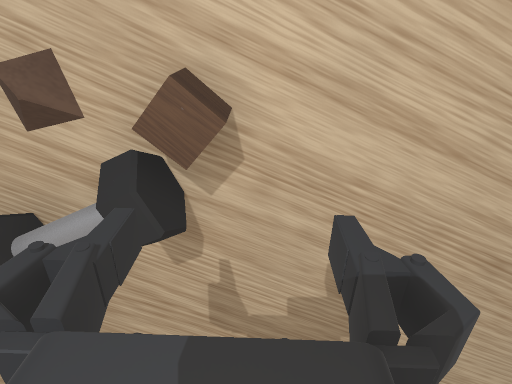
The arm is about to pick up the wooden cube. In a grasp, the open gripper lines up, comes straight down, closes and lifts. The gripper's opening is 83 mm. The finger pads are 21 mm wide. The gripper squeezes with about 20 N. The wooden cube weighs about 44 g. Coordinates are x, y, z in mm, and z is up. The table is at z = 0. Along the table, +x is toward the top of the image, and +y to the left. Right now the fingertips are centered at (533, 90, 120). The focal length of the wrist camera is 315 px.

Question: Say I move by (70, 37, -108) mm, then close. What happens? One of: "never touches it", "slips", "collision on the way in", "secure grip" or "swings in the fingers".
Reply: never touches it

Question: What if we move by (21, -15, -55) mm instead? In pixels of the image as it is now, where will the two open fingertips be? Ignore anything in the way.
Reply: (193, 142) and (343, 146)

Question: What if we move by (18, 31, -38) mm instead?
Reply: (98, 157) and (259, 162)

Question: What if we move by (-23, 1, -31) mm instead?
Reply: (164, 232) and (314, 237)
